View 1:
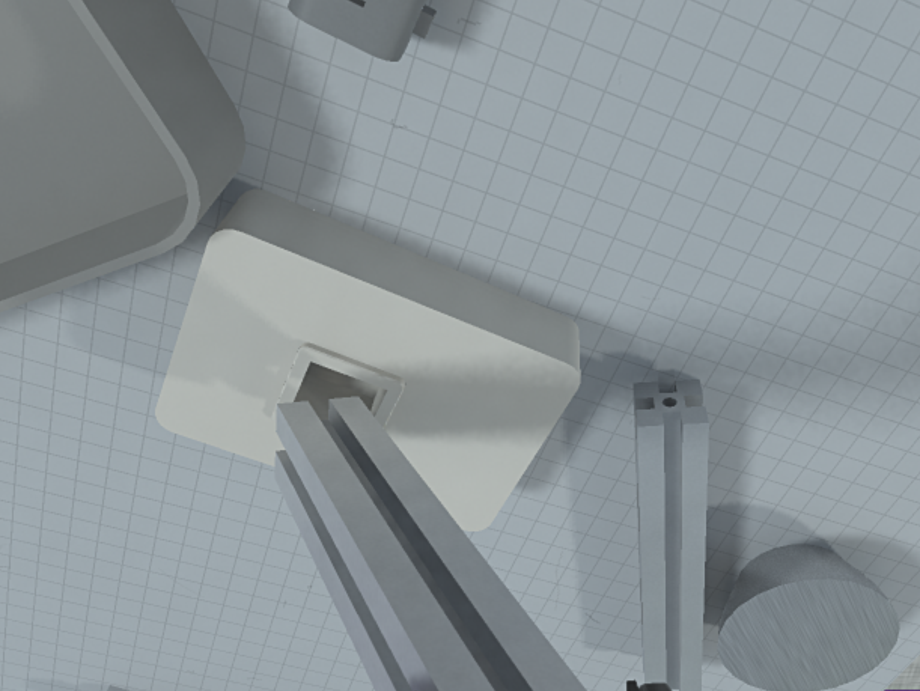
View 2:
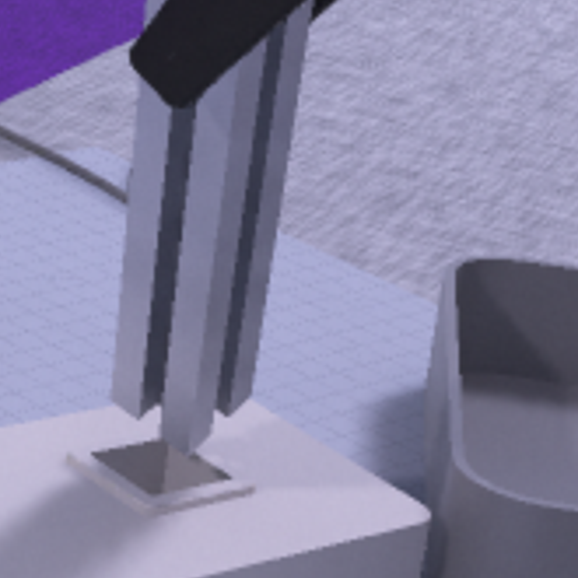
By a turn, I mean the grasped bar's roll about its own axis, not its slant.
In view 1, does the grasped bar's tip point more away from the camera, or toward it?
Away
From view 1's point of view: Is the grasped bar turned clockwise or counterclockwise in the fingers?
Clockwise
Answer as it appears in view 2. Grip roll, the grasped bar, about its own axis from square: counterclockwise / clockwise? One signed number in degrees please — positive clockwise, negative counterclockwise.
8
